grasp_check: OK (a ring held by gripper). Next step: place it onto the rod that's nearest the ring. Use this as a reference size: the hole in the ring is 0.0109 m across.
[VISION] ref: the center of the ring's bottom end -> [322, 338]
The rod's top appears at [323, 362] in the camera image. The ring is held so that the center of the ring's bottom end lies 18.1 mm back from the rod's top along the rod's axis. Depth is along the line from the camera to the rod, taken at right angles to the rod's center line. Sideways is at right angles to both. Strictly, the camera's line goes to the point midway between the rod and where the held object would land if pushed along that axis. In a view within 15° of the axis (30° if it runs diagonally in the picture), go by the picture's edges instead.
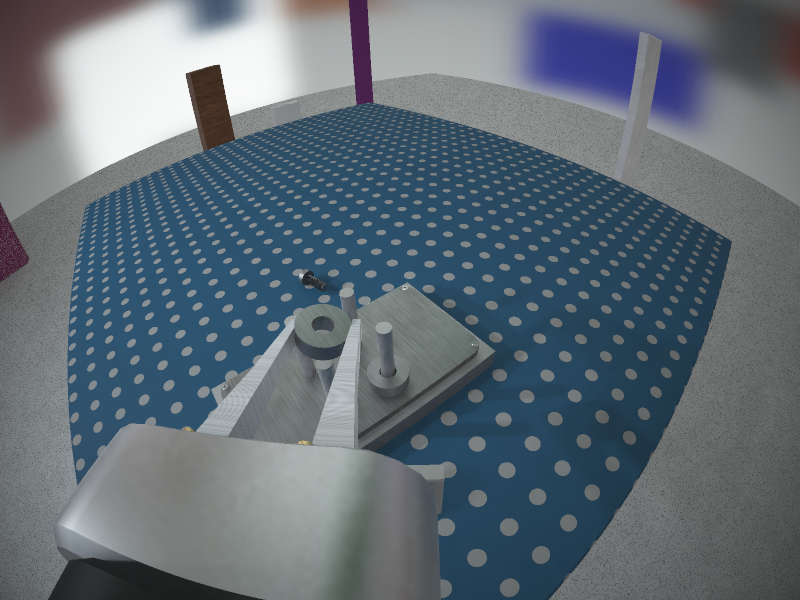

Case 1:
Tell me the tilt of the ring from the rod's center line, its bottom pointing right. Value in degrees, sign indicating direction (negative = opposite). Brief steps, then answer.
Bottom at [322, 338]
10 mm back along its center line: [323, 324]
If it were straight, that would be at [318, 324]
The difference has a component of 4.2 px right
At about 2.11 px/mm, that's 4.2 / 2.11 = 2.0 mm
Its rear end leans asin(2.0 / 10) = 12° that way, so its bottom points left
So: -12

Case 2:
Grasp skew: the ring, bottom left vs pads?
Yes
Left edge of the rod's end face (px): [315, 364]
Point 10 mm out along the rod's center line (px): [320, 350]
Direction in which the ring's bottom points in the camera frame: [-0.18, 0.71, 0.68]
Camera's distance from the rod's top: 19.5 cm
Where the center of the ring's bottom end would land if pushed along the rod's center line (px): [328, 360]
